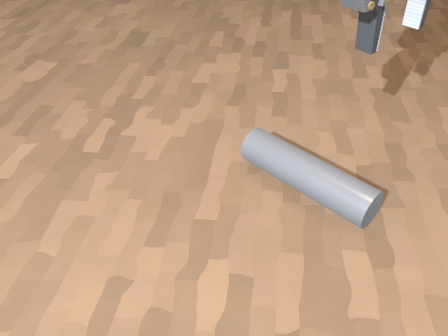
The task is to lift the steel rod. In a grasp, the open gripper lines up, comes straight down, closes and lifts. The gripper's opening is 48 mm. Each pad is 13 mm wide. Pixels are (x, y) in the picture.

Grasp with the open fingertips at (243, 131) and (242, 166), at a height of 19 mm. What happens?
It slips out as the fingers close.
